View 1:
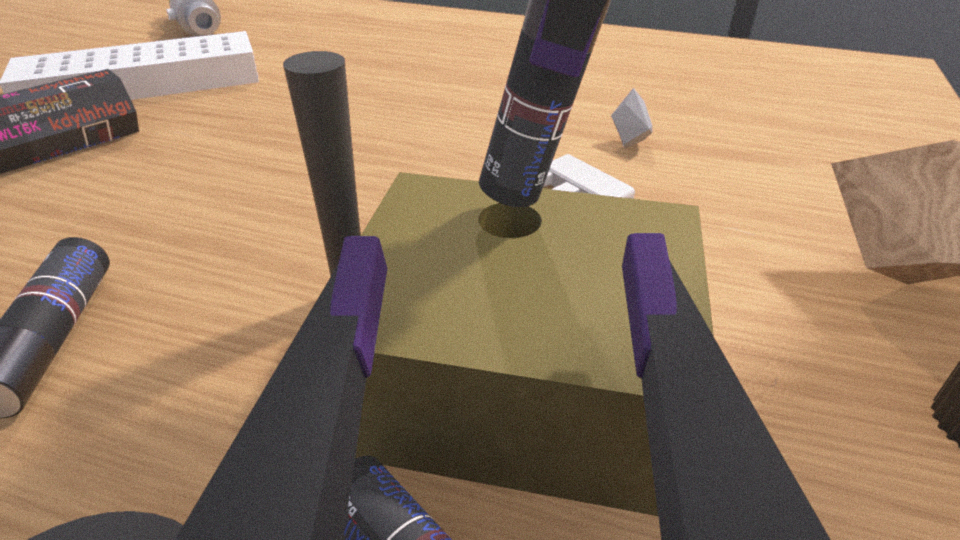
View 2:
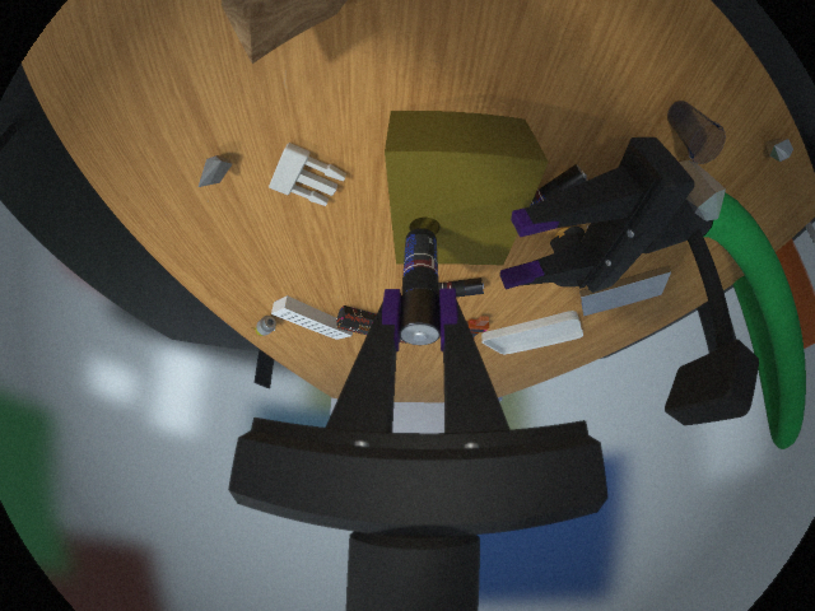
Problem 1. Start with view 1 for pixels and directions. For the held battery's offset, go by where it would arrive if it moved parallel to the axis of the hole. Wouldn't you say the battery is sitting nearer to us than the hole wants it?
No
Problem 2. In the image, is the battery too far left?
Yes
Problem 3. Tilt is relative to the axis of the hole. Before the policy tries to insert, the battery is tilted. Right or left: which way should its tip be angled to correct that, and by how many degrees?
Right, 13 degrees
